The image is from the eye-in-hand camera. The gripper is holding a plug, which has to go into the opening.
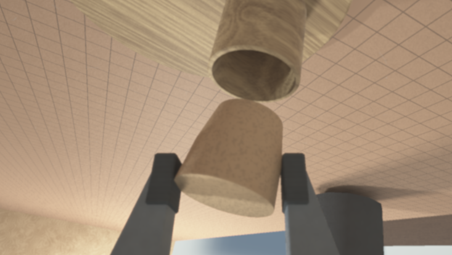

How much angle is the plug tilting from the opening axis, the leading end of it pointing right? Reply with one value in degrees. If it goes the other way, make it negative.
+7

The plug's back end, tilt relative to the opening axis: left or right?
left

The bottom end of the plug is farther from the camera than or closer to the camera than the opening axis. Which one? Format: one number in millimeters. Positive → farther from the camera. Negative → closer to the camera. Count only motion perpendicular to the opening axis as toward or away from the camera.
+7

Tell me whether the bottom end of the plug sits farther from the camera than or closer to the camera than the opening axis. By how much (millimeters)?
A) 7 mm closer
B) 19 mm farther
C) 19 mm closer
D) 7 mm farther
D

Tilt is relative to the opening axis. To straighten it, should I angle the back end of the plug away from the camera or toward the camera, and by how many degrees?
Away from the camera, 5 degrees

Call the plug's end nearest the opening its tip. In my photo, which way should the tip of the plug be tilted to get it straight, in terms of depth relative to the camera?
Toward the camera

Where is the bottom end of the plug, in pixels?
[249, 120]

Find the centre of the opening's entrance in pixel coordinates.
[253, 78]

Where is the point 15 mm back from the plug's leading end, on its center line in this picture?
[235, 161]

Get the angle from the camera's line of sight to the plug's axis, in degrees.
58

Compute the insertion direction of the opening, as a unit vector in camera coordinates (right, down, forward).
[0.14, -0.87, 0.47]

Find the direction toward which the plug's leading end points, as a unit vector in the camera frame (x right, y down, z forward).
[0.26, -0.81, 0.53]

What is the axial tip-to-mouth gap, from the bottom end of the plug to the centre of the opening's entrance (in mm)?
12

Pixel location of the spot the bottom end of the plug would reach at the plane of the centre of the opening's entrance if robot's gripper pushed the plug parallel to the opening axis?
[254, 90]

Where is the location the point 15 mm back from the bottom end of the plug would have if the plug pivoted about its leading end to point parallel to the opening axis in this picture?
[241, 164]

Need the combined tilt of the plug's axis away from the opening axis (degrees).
8
